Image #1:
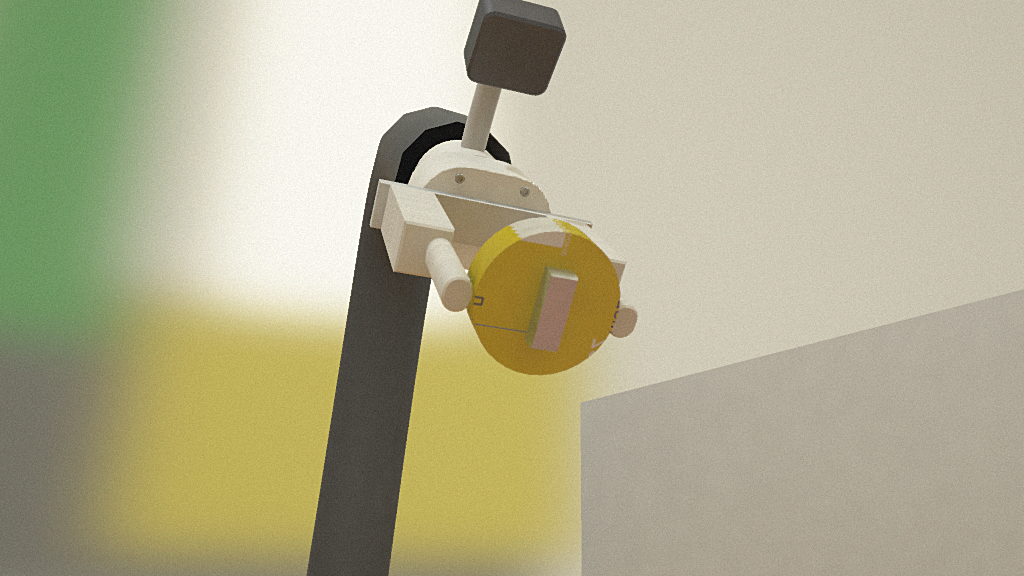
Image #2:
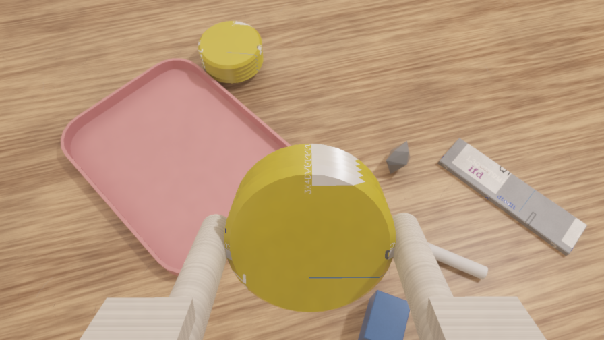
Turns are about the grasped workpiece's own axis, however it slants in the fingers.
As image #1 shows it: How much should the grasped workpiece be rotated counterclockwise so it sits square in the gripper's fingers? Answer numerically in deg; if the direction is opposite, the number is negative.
0
